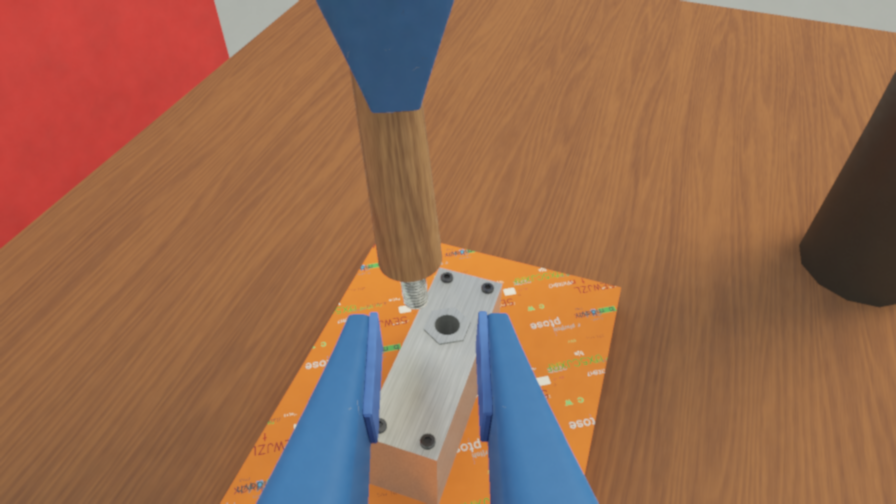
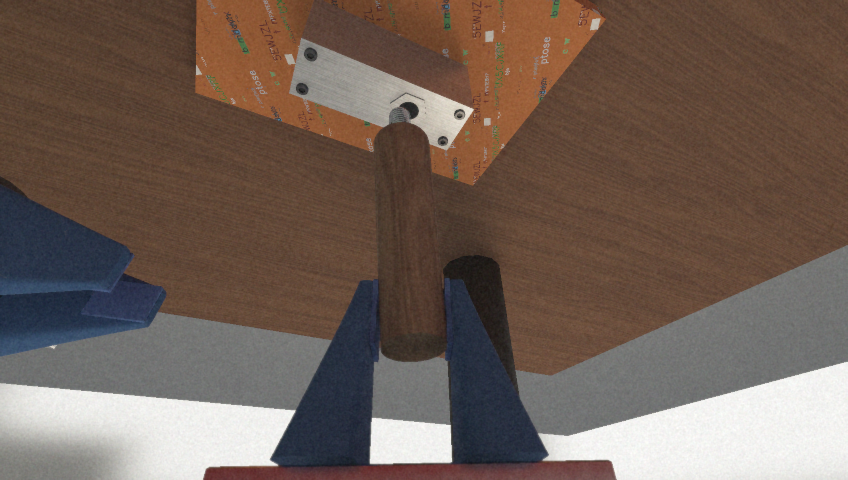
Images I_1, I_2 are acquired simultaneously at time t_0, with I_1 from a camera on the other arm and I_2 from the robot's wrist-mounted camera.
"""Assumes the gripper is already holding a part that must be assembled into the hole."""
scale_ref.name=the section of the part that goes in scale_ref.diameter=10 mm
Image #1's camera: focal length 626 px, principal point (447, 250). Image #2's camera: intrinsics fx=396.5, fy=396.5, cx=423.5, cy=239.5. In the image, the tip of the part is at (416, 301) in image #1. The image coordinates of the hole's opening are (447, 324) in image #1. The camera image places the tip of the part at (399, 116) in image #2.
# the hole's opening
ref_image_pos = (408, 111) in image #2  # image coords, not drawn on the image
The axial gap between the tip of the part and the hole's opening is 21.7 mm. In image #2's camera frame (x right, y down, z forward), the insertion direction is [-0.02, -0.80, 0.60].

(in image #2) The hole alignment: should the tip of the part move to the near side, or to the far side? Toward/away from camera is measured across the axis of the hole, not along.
Far side
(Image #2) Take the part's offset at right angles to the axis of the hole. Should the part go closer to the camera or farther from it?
Farther
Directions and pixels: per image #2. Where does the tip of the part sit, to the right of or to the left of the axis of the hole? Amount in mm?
Left, 4.3 mm
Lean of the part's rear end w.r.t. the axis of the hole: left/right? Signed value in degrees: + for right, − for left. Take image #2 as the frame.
3.2
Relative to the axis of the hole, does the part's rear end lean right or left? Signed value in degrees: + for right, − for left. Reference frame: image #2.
3.2
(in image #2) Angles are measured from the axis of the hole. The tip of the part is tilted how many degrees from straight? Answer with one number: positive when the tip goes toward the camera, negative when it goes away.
-3.5°
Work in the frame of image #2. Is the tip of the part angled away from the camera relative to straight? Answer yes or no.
yes
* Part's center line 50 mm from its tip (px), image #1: (402, 201)
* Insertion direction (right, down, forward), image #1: [0.00, 0.70, 0.72]
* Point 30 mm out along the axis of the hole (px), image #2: (407, 149)
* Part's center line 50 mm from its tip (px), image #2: (404, 190)
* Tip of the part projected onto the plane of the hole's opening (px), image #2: (400, 88)
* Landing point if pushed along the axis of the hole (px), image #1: (417, 334)
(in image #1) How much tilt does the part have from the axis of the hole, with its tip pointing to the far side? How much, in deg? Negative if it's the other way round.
-3.1
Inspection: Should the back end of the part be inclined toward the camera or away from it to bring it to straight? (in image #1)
The back end should be inclined 3.1° toward the camera.
